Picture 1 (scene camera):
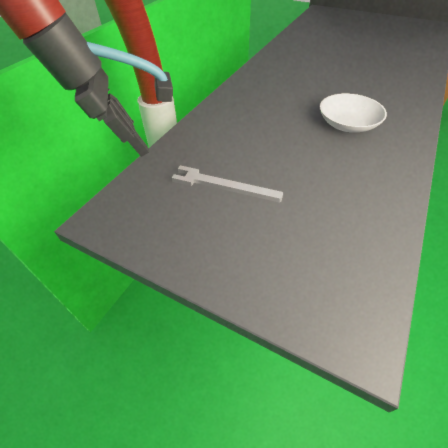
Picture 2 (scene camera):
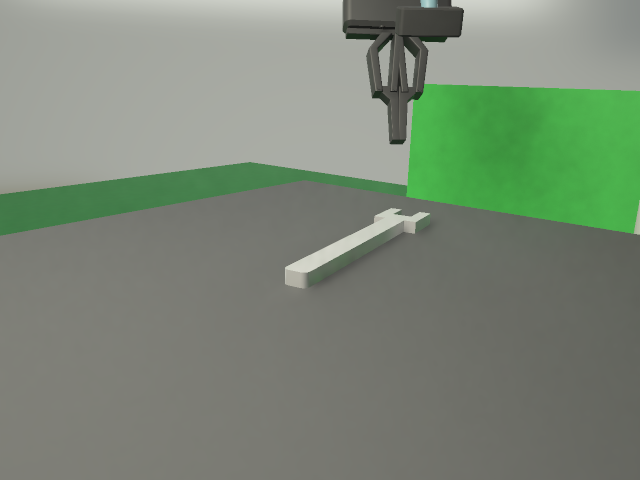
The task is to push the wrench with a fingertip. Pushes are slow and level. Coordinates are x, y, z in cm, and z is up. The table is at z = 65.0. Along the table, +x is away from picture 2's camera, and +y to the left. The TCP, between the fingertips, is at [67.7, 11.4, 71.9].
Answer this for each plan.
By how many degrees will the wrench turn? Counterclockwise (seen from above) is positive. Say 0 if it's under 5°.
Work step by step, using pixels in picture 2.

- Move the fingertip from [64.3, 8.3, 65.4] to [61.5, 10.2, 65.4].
Center of mass: [368, 238]
Path: [429, 214] to [414, 220]
The line of the push goes through the center of mass.
That leaves almost no lever to turn it.
Answer: 0
